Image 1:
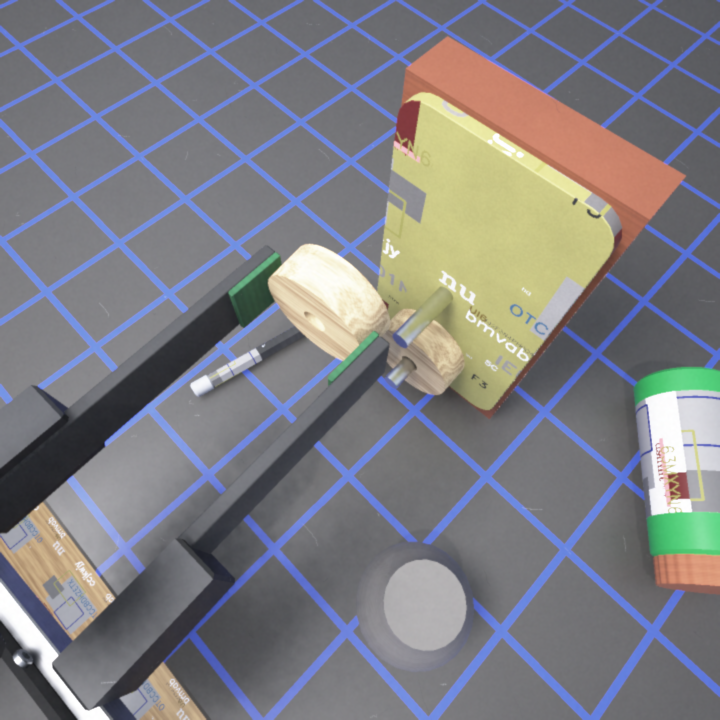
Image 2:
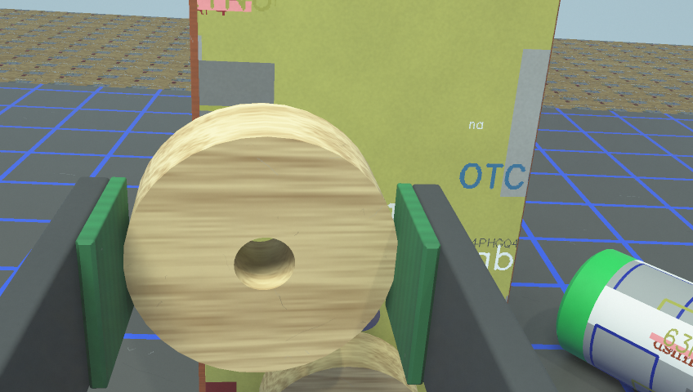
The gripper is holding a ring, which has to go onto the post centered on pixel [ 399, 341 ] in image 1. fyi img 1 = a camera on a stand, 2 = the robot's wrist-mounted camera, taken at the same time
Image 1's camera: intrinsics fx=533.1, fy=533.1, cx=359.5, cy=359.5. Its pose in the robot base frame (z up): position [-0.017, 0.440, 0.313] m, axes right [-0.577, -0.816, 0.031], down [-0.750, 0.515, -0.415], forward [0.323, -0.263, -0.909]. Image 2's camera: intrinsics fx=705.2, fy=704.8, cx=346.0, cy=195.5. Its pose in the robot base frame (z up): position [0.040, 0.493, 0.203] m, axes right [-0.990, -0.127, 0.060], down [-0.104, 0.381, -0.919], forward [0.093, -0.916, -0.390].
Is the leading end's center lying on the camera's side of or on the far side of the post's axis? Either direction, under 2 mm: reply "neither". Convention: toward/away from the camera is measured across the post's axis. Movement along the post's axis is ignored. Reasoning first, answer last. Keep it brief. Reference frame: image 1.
Image 1: leading end at (343, 290), post at (399, 341)
Image 2: leading end at (260, 218), post at (361, 315)
Let g be the gap along the axis, d the offset away from image 1's camera, and s the offset downward in image 1
s ≈ -28.6 mm
In image 1 it looks 1.2 mm out along the axis: 0.92 g + 0.4 d + 0.03 s = 1.2
In image 2 it looks -13.9 mm across the axis (right is positive): -0.54 d + 0.84 s = -13.9
Solving: g = 10.4 mm, d = -18.7 mm
So: camera's side
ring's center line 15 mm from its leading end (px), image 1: (315, 319)
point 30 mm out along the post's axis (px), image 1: (349, 392)
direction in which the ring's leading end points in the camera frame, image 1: [0.62, -0.72, 0.31]
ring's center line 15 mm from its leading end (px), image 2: (264, 261)
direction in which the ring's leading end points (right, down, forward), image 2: [-0.15, -0.43, 0.89]
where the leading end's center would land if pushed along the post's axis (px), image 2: (260, 194)
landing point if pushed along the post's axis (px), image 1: (362, 272)
